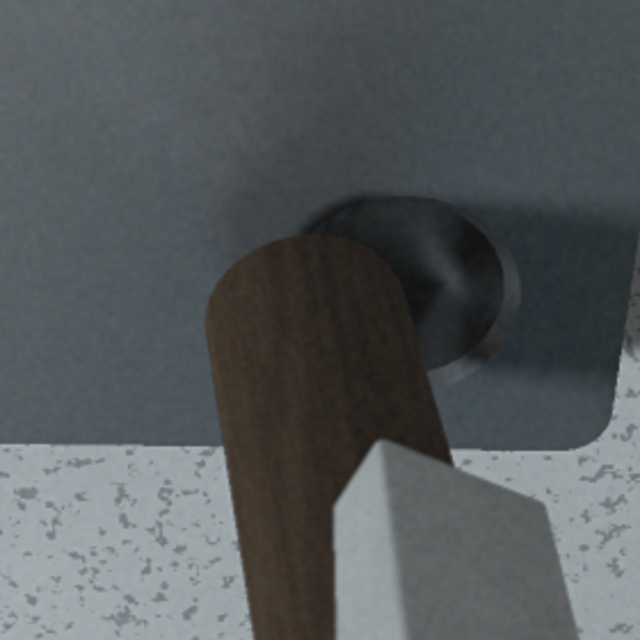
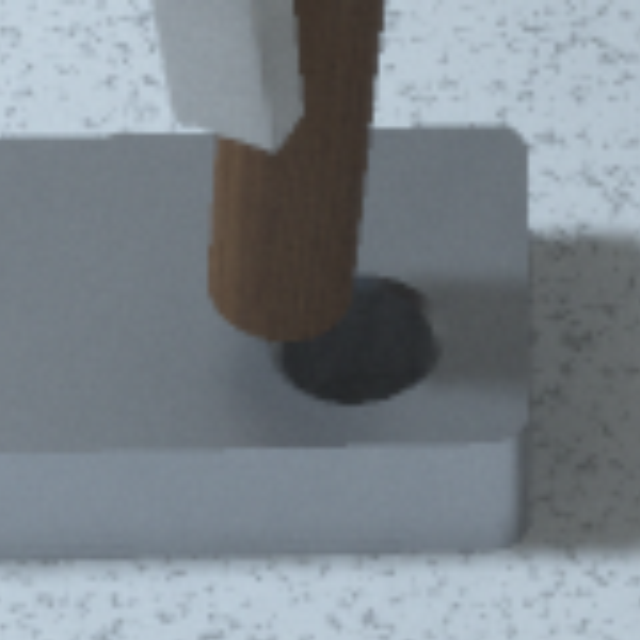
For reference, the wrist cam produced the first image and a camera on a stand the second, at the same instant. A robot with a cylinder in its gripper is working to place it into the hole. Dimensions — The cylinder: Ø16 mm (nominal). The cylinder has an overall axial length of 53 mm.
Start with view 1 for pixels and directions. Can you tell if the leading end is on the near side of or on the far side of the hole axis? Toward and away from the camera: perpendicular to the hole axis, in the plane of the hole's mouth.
Near side

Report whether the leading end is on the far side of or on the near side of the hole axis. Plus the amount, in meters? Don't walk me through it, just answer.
Near side, 0.0028 m

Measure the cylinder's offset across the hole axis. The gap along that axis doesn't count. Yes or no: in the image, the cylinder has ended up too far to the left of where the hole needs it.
Yes

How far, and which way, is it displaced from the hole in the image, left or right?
8.1 mm left

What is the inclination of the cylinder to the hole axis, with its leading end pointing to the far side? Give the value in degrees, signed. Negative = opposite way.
-4

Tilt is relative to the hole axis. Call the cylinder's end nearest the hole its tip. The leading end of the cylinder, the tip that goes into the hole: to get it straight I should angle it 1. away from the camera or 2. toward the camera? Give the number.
1

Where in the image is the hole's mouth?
(401, 298)

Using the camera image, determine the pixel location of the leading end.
(302, 303)

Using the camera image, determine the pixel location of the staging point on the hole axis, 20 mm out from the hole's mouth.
(413, 446)

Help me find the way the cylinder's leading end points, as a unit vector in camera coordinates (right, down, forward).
[-0.16, -0.64, 0.75]

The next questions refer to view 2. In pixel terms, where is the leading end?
(279, 297)

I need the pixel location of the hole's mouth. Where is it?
(356, 339)

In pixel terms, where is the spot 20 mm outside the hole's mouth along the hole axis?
(345, 201)

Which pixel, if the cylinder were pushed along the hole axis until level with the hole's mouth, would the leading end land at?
(282, 326)

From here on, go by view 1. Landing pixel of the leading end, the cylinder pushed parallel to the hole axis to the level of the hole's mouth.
(302, 274)
